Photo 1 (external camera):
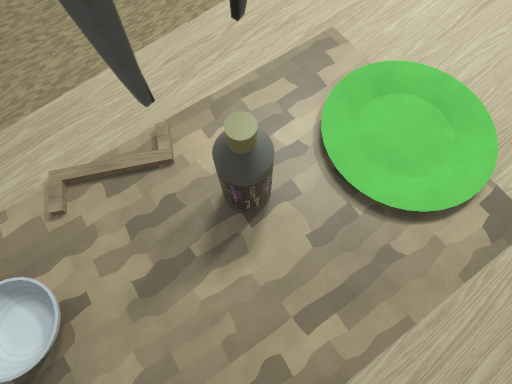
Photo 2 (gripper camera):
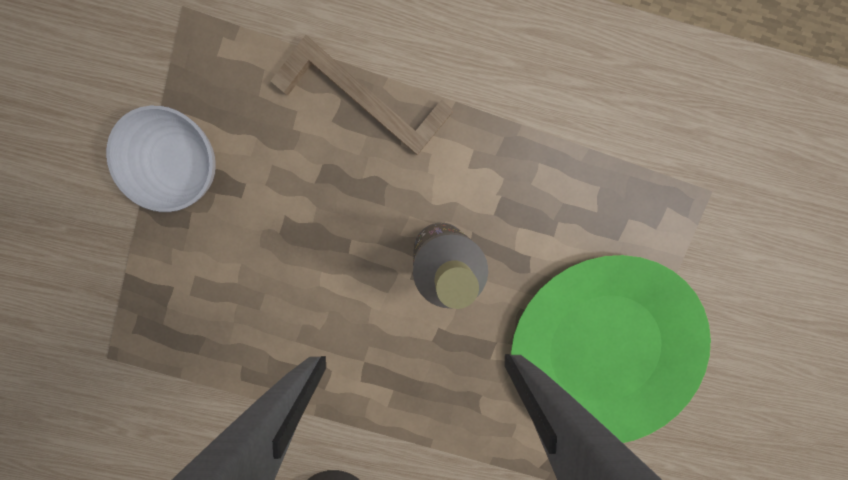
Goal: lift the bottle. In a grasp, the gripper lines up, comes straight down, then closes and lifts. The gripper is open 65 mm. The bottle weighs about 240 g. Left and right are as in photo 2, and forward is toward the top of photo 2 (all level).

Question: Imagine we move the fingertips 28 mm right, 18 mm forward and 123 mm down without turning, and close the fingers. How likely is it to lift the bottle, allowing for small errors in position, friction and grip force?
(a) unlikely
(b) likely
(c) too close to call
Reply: a
